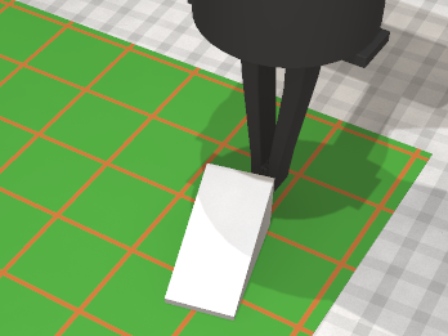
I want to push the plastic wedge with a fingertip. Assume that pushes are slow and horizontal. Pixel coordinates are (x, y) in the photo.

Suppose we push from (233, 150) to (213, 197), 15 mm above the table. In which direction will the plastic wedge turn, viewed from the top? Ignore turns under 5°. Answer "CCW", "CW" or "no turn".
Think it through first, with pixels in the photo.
In the photo, it goes mostly down.
The center of mass is at (225, 233). Projected to the push's height, it's at (225, 228).
The push's line passes left of the center of mass.
Pushing down, left of the center of mass, turns it counterclockwise.
Answer: CCW
